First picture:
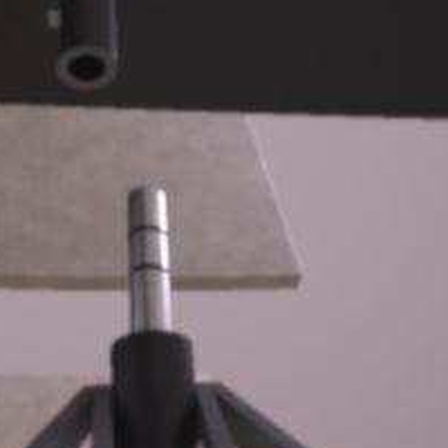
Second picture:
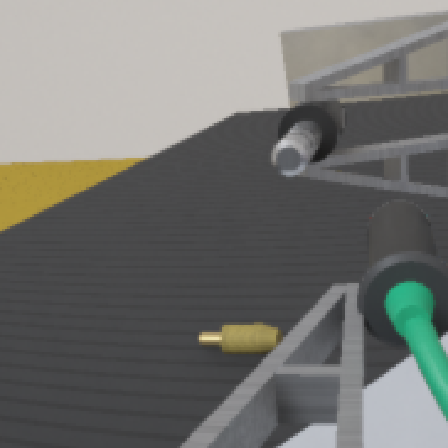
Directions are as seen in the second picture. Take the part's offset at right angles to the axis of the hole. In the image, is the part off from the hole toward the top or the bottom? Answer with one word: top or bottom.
top

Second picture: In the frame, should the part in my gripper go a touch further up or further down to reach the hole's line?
down

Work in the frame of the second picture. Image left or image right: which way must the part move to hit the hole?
Image right

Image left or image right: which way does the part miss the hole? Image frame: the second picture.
Image left

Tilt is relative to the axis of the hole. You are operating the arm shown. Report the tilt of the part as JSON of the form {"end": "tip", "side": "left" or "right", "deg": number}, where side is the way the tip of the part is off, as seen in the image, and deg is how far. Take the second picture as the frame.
{"end": "tip", "side": "left", "deg": 2}
